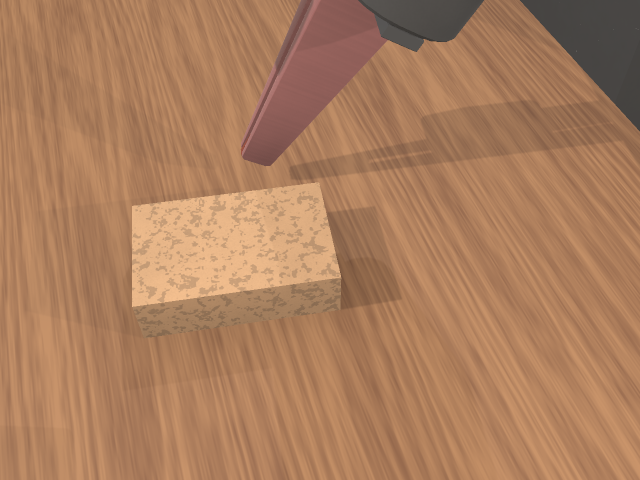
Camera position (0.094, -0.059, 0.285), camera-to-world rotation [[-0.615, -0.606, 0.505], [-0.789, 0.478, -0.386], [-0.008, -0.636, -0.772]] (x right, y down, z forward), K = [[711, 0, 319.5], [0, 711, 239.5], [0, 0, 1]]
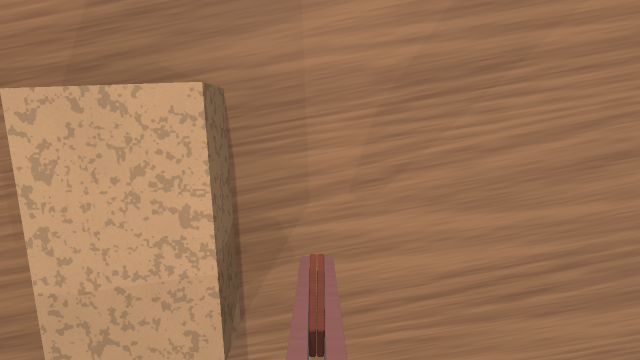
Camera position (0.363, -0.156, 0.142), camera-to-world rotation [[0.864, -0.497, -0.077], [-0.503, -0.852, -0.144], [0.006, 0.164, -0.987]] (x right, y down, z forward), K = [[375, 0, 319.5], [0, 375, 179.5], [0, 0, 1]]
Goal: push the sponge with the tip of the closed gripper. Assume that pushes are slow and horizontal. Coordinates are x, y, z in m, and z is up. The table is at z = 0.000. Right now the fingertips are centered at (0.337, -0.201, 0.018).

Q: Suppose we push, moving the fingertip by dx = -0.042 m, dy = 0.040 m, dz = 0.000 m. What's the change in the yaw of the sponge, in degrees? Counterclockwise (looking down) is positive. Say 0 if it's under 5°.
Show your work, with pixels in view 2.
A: The push goes from (316, 268) to (152, 230).
In view 2, it goes mostly left.
The center of mass is at (138, 223). Projected to the push's height, it's at (131, 227).
The push's line passes through the center of mass.
Pushing left, through the center of mass, slides it with almost no turn.
Answer: 0

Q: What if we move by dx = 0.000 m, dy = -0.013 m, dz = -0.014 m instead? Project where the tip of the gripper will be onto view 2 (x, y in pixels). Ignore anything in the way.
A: (333, 281)
